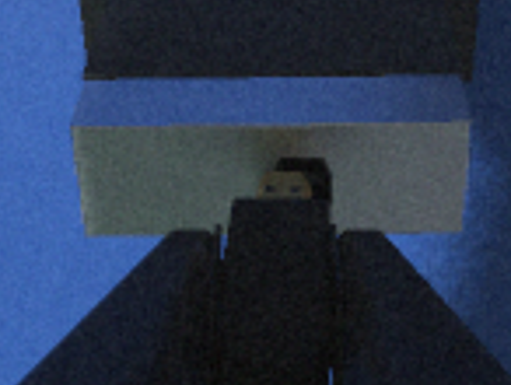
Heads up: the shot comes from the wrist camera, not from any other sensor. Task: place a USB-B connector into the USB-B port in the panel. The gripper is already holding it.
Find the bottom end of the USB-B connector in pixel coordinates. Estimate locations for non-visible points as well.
x=284, y=193
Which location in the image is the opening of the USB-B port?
x=302, y=181
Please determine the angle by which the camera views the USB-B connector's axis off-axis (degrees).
28 degrees
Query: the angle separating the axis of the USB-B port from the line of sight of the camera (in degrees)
34 degrees
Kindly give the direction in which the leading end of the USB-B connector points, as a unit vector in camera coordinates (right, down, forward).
[0.03, -0.42, 0.91]
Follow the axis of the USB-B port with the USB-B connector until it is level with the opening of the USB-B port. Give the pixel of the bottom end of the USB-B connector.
x=284, y=181
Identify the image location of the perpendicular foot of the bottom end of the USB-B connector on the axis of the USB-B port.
x=302, y=194
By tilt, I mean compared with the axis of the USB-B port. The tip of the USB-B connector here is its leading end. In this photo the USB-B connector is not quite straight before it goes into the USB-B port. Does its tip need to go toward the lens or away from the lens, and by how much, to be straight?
Toward the lens, 7°
